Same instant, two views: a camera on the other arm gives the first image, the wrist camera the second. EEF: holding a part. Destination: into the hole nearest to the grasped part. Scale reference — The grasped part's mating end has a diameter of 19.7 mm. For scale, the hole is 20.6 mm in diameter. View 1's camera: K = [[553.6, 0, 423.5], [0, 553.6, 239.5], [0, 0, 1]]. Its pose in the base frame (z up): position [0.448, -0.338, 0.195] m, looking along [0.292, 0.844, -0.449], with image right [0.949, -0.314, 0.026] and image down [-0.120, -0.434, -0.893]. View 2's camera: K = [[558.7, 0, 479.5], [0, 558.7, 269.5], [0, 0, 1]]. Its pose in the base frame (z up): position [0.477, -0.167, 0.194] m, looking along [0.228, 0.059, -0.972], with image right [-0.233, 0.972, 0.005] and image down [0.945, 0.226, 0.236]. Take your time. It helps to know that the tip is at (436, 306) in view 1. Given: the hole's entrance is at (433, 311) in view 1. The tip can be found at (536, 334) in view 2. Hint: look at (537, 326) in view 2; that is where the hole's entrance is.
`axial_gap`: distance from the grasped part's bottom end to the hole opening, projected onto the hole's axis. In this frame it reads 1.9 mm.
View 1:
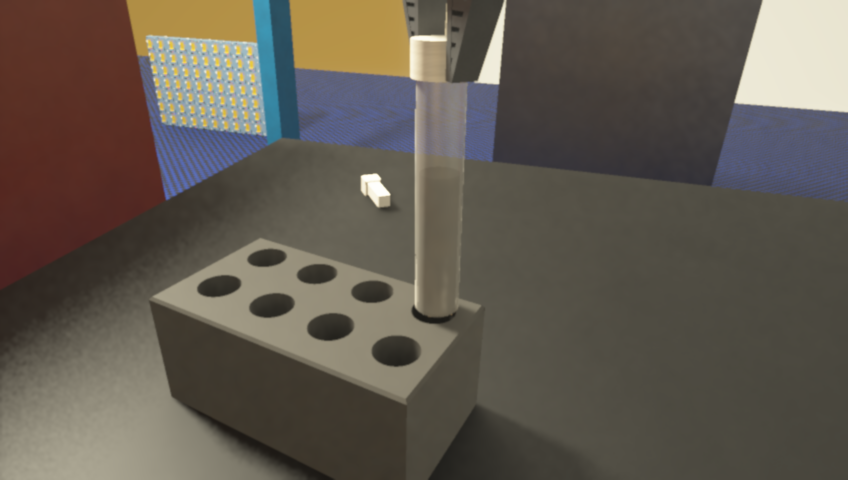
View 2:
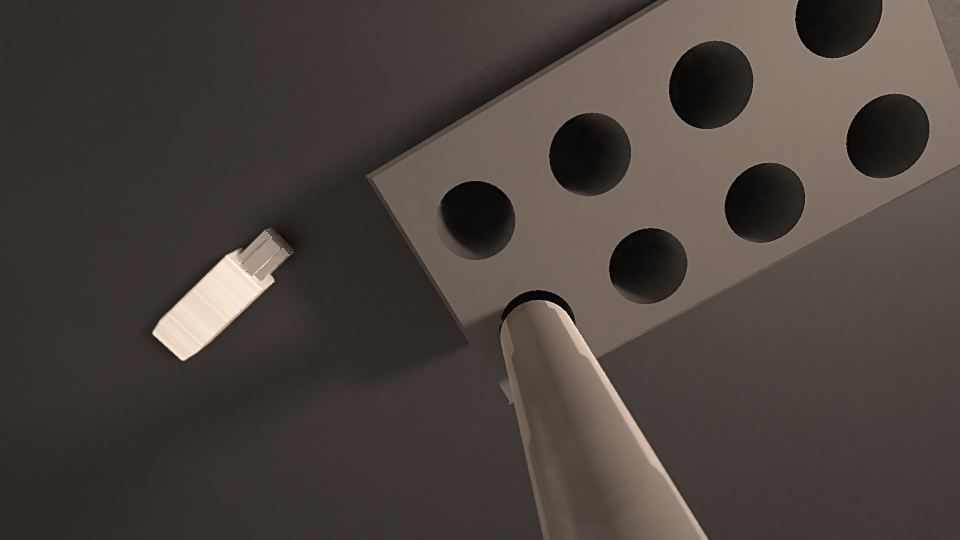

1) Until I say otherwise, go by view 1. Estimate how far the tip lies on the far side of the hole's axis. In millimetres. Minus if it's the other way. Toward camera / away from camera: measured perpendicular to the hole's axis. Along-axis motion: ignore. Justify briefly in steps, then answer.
View 1: tip at (436, 306), hole at (433, 311)
View 2: tip at (536, 334), hole at (537, 326)
Let g be the gap along the axis, d the offset away from view 1's camera, and s the offset to the right in view 1
s ≈ 1.3 mm
In view 1 it looks 1.9 mm out along the axis: 0.83 g + 0.56 d = 1.9
In view 2 it looks -0.7 mm across the axis (right is positive): 0.62 d - 0.79 s = -0.7
Solving: g = 1.9 mm, d = 0.5 mm
Final answer: 0.5

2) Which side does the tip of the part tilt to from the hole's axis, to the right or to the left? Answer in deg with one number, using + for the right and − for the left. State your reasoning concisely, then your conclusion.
Tip at (436, 306)
50 mm back along its center line: (438, 204)
If it were straight, that would be at (441, 206)
The difference has a component of 2.1 px to the left
At about 2.39 px/mm, that's 2.1 / 2.39 = 0.9 mm
Its rear end leans asin(0.9 / 50) = 1° that way, so its tip points to the right
Final answer: 1

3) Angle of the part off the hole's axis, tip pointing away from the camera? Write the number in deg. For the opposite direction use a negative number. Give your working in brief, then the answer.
If it were straight, the part would be seen about 56° from end-on
It's seen about 58° from end-on
Its rear end leans 58 - 56 = 2° further from the camera, so its tip points nearer to the camera
Final answer: -2

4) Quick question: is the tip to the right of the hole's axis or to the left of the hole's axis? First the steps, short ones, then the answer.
Tip at (436, 306), hole at (433, 311)
Gap along the axis ≈ 1.9 mm
Pushed straight in, it lands at (436, 310)
Its miss has a component of 2.9 px to the right
Scale that way ≈ 2.18 px/mm
Offset = 2.9 / 2.18 = 1.3 mm
Final answer: right

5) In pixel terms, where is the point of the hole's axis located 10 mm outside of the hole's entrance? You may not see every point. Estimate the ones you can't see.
(434, 292)

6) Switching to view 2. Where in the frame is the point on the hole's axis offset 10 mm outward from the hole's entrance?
(541, 340)

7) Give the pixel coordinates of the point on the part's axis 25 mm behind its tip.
(552, 373)

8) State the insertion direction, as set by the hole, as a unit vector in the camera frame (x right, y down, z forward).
[0.00, -0.24, 0.97]

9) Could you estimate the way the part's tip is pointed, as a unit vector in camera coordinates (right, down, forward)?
[-0.04, -0.24, 0.97]

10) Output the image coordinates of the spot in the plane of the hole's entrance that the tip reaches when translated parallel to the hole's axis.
(536, 331)

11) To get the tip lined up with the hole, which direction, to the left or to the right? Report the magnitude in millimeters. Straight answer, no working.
0.7 mm right

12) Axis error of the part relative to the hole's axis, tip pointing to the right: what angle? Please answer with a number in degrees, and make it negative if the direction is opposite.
-2

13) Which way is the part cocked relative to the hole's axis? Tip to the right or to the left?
left

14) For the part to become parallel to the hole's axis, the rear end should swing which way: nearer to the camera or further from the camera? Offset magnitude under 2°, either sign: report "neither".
neither

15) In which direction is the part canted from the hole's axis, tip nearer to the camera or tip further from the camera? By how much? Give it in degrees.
1° nearer
